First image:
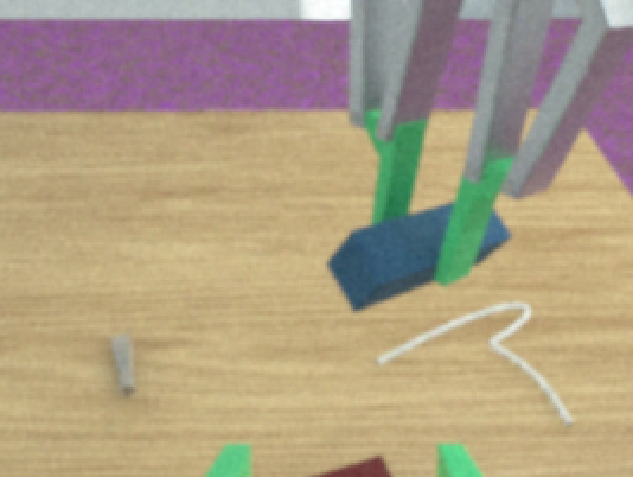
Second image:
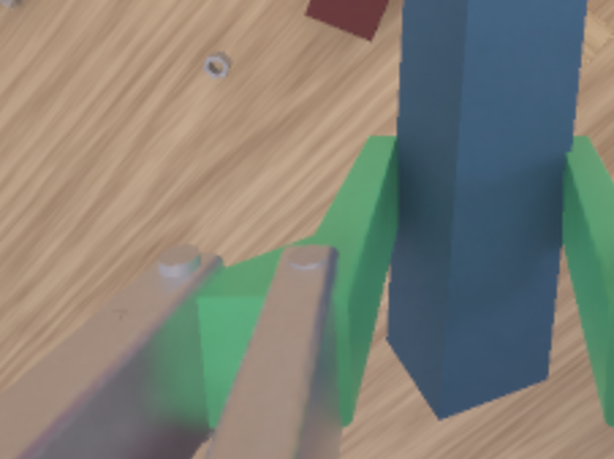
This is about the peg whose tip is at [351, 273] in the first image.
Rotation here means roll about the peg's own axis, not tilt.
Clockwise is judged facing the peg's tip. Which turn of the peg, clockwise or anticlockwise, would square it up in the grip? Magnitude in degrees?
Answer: anticlockwise, 30 deg

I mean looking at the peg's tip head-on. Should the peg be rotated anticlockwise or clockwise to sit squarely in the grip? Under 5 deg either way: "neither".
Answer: anticlockwise

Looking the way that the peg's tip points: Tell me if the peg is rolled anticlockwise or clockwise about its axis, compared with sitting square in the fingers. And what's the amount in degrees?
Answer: anticlockwise, 30 deg

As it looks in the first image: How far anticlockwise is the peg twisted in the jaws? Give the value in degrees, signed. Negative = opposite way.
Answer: -30
